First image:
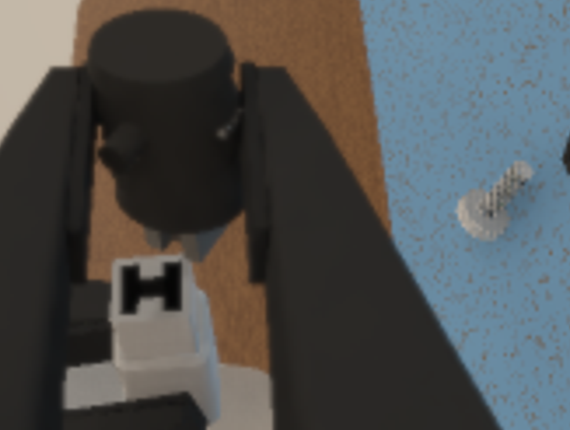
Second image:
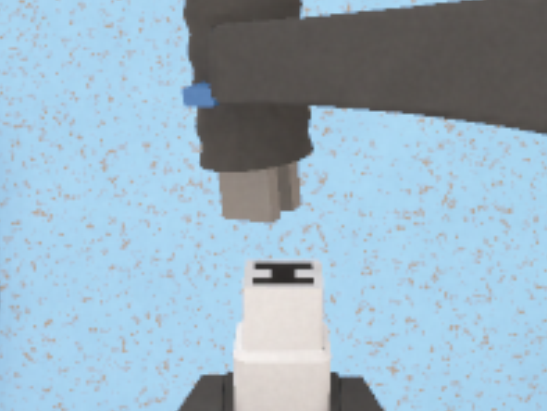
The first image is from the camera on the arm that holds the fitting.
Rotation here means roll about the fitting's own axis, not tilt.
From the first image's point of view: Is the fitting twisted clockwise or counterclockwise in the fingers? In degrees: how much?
clockwise, 31°
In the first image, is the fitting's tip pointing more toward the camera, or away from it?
away
